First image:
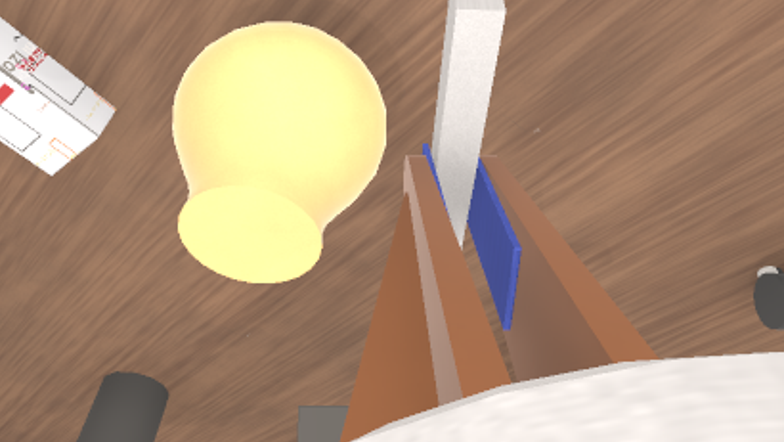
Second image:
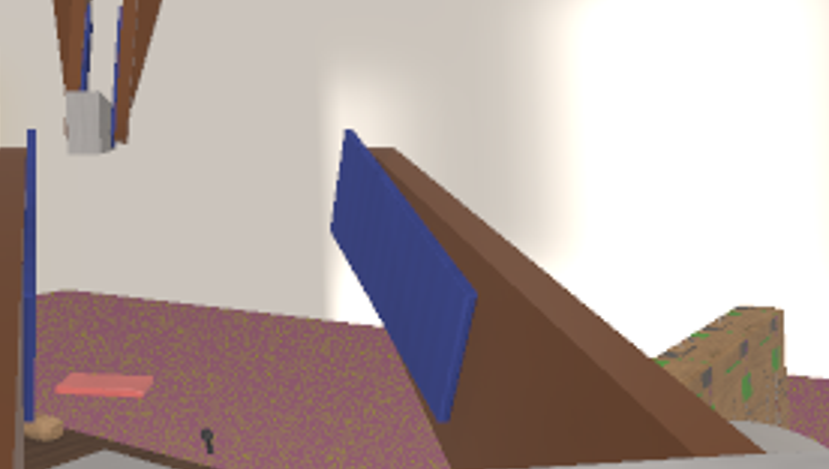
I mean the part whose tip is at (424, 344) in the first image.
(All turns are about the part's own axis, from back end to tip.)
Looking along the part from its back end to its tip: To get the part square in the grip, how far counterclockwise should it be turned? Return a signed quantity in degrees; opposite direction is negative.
4.8
